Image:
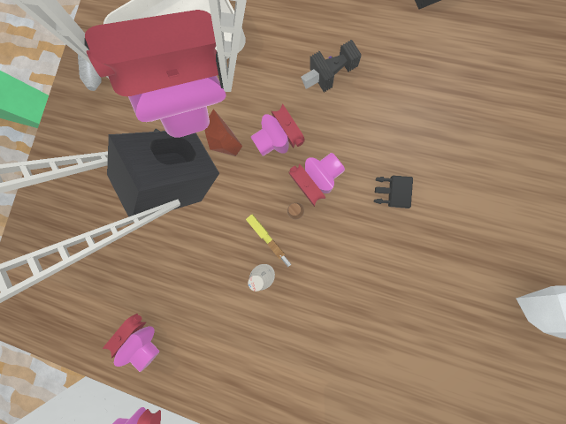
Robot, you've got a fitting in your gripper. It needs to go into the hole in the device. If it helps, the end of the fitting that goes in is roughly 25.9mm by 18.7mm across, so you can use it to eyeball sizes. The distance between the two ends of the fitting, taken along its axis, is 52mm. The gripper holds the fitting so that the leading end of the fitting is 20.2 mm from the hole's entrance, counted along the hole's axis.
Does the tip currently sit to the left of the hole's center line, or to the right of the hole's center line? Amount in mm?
1 mm right

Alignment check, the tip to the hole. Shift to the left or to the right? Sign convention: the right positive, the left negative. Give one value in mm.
-1

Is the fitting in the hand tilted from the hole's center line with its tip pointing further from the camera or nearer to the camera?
Further

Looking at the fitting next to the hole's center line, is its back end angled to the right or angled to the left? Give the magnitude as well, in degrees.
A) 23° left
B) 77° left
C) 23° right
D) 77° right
A

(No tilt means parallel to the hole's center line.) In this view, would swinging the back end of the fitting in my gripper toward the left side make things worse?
Yes

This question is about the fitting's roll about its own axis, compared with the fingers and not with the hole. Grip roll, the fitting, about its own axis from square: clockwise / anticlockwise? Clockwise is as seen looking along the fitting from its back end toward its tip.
Anticlockwise

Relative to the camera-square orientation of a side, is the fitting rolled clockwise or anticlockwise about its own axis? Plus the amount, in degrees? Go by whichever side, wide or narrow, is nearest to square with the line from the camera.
6° anticlockwise

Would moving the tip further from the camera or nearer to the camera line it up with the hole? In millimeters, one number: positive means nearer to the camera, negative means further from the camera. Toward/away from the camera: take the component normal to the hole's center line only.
+7

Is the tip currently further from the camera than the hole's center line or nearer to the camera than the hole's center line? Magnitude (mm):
7 mm further
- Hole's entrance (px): (174, 150)
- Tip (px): (186, 122)
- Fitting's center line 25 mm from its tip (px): (175, 88)
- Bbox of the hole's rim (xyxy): [149, 137, 196, 164]
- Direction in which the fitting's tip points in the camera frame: [-0.16, 0.32, 0.93]
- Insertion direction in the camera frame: [-0.55, 0.43, 0.71]
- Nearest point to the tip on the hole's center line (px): (181, 129)
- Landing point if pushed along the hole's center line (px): (178, 143)
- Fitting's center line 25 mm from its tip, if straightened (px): (198, 88)
